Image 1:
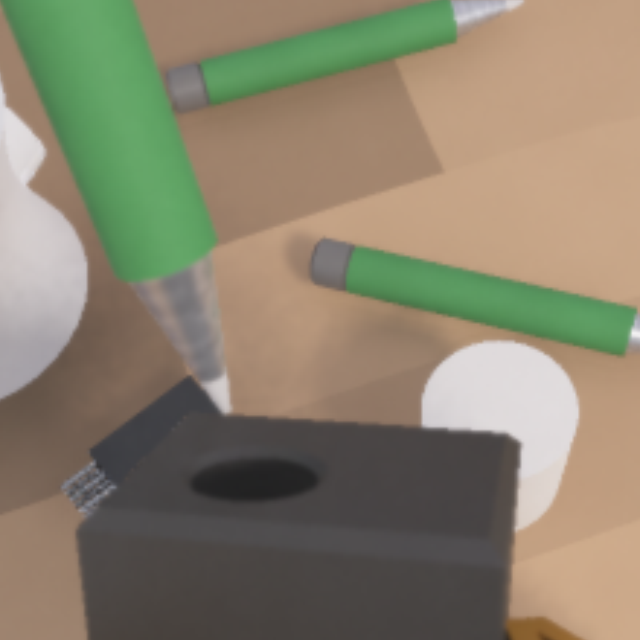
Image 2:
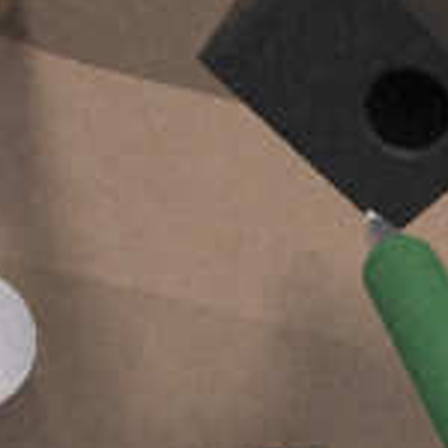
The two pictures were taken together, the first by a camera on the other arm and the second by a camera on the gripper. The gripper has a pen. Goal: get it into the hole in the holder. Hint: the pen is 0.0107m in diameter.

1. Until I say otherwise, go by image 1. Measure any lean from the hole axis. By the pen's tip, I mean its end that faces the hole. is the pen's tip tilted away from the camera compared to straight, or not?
yes
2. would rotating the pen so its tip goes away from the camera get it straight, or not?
no
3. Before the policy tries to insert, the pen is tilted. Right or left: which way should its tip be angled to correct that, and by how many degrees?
Left, 16 degrees
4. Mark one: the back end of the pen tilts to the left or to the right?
left
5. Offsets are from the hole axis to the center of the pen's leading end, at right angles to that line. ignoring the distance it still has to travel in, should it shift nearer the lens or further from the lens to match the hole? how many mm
nearer the lens, 16.7 mm
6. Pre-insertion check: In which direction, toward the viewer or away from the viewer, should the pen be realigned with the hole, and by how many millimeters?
Toward the viewer, 16.7 mm
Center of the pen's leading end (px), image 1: [226, 411]
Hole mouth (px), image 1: [253, 472]
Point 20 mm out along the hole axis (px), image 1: [246, 255]
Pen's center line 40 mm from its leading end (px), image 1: [75, 24]
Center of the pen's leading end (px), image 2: [369, 213]
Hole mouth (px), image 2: [408, 113]
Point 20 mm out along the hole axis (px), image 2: [396, 172]
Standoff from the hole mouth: 0.3 mm
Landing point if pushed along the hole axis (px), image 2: [369, 212]
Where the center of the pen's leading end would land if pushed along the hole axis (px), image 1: [226, 414]
